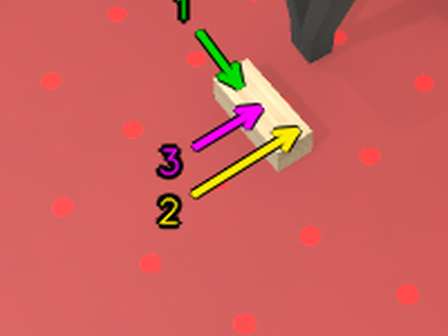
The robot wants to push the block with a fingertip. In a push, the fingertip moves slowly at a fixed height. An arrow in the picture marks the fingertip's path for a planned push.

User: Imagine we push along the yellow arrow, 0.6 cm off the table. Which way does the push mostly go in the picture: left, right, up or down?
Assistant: right

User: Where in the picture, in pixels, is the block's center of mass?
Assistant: [262, 114]

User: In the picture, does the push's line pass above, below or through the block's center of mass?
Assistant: Below it

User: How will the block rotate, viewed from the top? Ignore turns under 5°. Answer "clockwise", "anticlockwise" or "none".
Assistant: anticlockwise
